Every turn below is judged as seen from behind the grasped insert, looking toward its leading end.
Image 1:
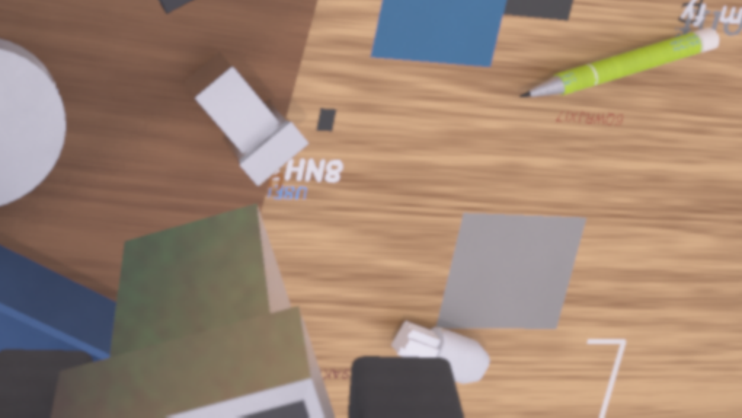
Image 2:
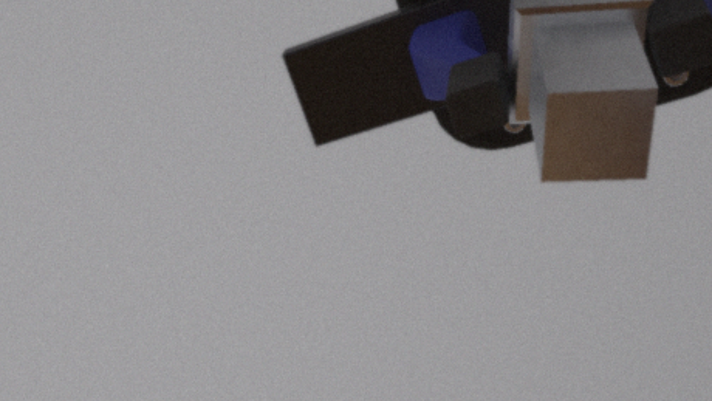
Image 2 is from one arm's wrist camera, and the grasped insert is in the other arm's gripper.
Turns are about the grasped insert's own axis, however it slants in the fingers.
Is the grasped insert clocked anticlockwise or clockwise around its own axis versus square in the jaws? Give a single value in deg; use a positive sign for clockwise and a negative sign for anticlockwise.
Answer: -17.6
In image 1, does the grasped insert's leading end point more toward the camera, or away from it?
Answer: Away
